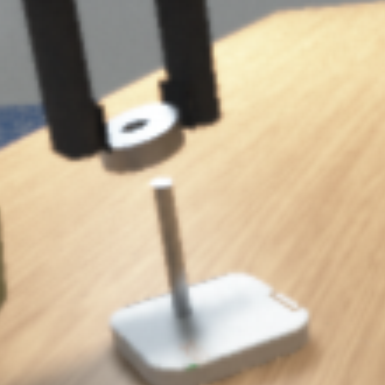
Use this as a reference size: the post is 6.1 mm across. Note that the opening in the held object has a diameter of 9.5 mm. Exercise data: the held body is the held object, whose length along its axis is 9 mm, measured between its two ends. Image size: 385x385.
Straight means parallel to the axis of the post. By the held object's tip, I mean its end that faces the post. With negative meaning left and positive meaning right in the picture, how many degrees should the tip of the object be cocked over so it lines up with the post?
-10°
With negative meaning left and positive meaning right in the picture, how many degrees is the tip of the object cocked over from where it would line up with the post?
10°
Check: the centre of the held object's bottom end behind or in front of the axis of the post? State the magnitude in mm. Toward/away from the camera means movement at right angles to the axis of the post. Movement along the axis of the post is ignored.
Can't tell exactly from this view: probably between 10.0 mm in front and 6.0 mm behind. I'd look again from closer, or from another side.
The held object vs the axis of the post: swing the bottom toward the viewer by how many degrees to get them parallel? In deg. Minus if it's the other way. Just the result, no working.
9
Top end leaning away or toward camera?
toward
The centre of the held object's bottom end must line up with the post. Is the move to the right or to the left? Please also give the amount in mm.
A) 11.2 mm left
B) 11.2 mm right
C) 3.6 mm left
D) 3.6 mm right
D
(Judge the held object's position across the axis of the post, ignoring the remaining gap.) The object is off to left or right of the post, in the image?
Left
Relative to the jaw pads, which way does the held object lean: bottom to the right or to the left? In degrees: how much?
Unclear from this view: probably between 9° left and 21° right. I'd look again from closer, or from another side.
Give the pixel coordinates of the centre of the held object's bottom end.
[144, 152]
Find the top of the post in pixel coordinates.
[161, 182]
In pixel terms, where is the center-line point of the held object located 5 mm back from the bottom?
[139, 137]
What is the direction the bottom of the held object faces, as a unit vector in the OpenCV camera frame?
[0.29, 0.84, 0.45]
